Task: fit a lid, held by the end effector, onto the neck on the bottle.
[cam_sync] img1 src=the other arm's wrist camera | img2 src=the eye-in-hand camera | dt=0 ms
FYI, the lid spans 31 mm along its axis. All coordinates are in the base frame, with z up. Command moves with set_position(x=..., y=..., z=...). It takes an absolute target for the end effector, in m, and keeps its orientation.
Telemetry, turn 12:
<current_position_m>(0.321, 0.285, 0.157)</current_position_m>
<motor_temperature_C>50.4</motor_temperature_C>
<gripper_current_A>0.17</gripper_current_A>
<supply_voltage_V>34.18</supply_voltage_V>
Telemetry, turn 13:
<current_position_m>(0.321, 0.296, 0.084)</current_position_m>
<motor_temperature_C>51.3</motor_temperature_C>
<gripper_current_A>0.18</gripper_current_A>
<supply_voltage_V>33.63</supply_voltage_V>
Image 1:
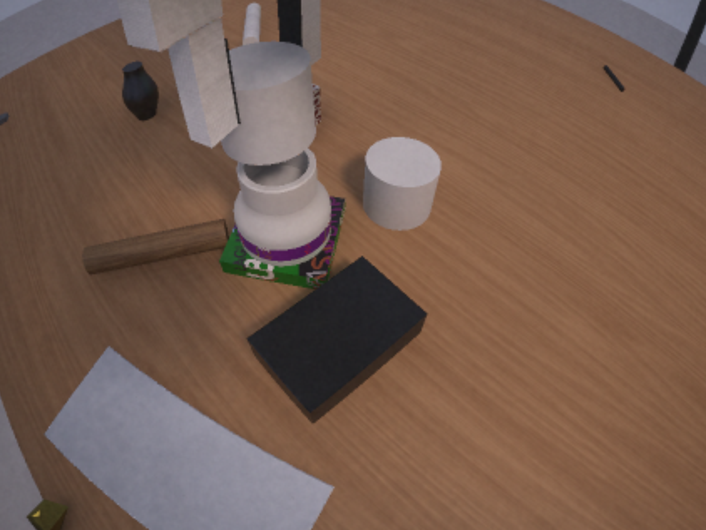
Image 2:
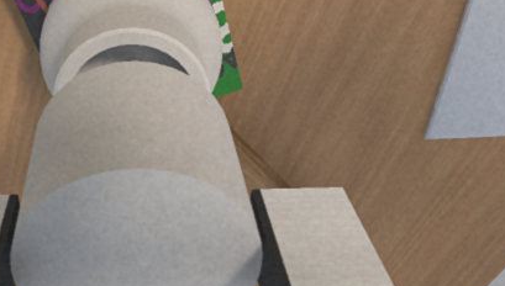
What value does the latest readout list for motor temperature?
51.3 C

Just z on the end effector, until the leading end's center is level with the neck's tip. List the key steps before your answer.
Now at (0.321, 0.296, 0.084)
Move by (0.000, 0.000, -0.014)
x: 0.321 + 0.000 = 0.321
y: 0.296 + 0.000 = 0.296
z: 0.084 - 0.014 = 0.070
So: set_position(x=0.321, y=0.296, z=0.070)

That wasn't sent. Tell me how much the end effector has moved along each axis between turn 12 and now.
(0.000, 0.011, -0.073)

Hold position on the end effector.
set_position(x=0.321, y=0.296, z=0.084)
